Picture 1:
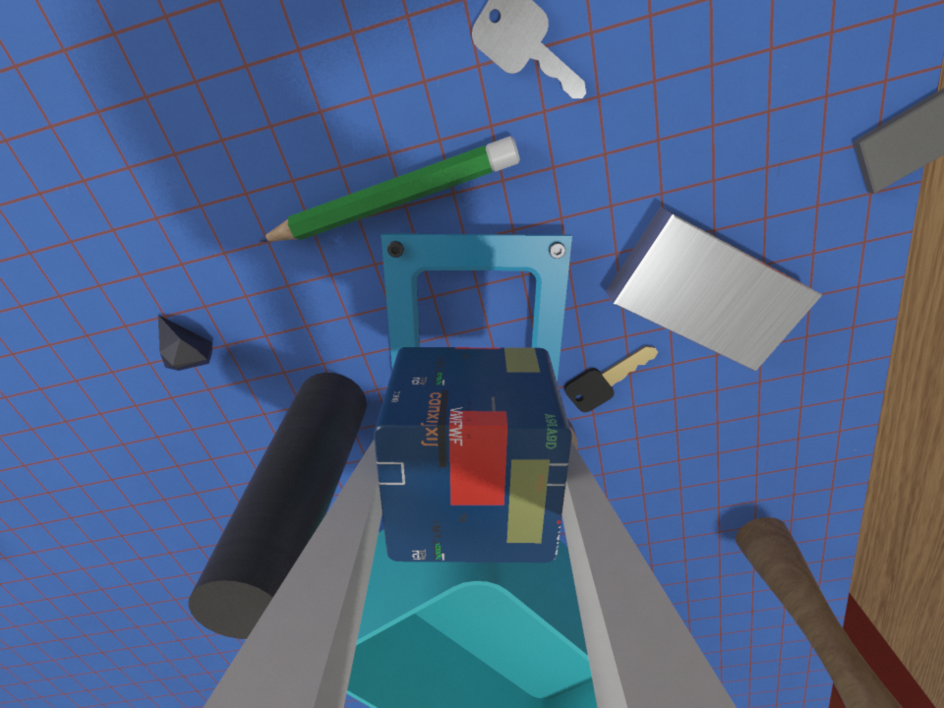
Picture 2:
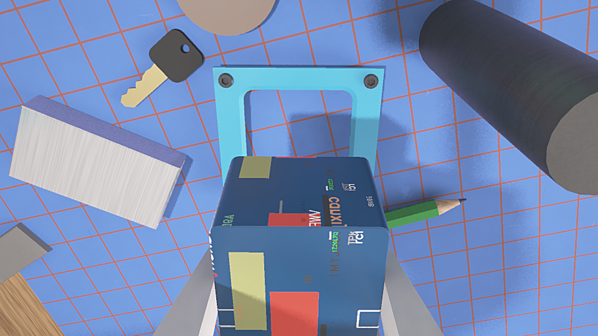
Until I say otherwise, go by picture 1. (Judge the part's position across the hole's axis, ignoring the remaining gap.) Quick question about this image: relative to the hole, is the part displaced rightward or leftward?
It's displaced leftward.
